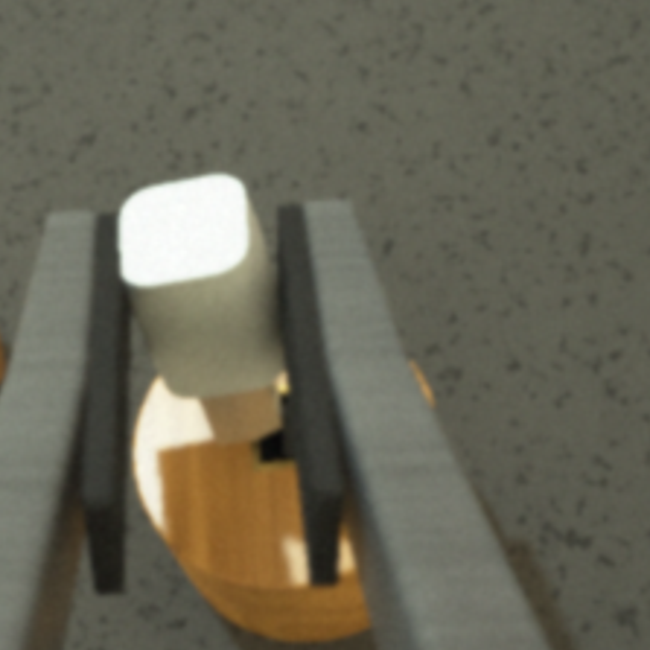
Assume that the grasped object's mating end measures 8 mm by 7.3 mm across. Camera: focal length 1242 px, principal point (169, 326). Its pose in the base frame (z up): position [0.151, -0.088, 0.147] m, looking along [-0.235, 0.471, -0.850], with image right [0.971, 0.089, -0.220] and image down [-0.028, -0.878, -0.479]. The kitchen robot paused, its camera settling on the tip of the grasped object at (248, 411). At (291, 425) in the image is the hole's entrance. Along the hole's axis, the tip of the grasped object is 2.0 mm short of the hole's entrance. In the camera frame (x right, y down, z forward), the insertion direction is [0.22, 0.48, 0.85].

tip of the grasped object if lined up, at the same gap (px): (289, 418)
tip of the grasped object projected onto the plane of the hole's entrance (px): (251, 419)
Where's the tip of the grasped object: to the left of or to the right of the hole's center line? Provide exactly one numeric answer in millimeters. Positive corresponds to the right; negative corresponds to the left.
-4.0
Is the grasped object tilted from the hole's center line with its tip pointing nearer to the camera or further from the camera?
nearer
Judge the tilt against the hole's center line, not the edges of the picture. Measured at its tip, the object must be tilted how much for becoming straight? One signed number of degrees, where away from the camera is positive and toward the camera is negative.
+10.8°
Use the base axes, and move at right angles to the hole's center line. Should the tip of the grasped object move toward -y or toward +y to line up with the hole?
-y
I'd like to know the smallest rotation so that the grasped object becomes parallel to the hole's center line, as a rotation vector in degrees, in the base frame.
[10, 3, 0]
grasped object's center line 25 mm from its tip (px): (194, 262)
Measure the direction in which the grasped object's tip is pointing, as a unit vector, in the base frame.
[0.06, -0.18, -0.98]
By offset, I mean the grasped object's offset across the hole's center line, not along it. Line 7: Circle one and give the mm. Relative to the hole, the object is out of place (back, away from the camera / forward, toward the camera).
Back, away from the camera, 2.4 mm
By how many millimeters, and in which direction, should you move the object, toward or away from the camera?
2.4 mm toward the camera
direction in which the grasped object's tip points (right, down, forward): [0.25, 0.63, 0.74]
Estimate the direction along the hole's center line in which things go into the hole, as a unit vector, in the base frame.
[0.00, 0.00, -1.00]
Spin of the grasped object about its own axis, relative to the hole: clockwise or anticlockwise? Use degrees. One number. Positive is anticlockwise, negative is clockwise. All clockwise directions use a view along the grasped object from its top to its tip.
1.5
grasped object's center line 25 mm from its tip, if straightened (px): (204, 299)
